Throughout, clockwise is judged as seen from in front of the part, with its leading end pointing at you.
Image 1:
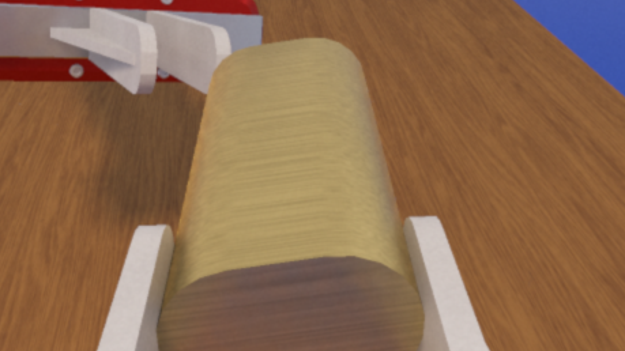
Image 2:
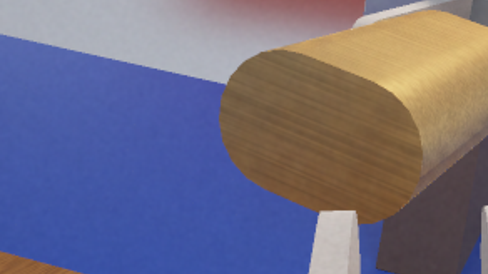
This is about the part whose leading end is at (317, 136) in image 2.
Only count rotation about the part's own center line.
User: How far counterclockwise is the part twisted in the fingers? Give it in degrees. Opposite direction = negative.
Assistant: -8
